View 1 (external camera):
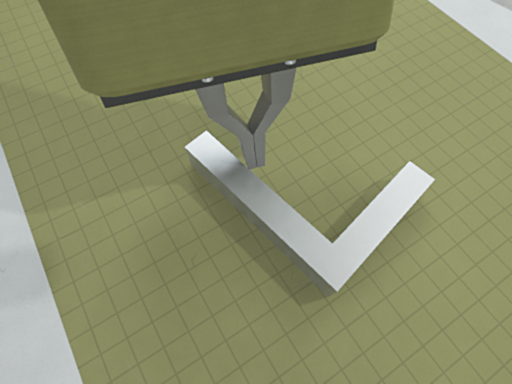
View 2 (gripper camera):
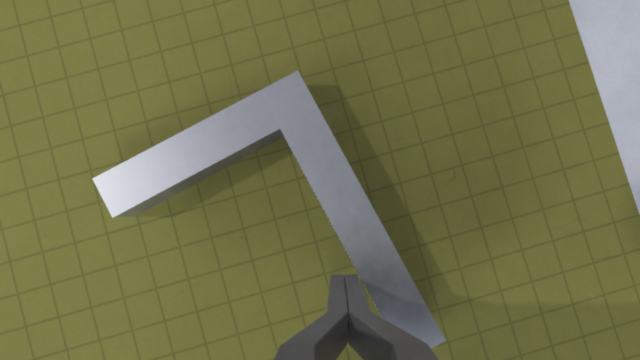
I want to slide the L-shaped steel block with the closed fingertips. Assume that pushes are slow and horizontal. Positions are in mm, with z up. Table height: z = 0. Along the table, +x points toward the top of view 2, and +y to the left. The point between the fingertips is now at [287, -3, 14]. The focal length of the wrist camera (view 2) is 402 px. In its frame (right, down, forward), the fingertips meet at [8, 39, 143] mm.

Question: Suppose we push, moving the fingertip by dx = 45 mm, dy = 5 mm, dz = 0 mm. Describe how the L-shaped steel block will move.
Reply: It slides, and turns counterclockwise by about 20° (seen from above).

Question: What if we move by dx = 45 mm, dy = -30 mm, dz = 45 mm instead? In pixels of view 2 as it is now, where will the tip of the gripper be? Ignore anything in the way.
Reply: [474, 146]

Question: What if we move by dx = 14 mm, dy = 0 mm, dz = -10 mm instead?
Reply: [341, 247]
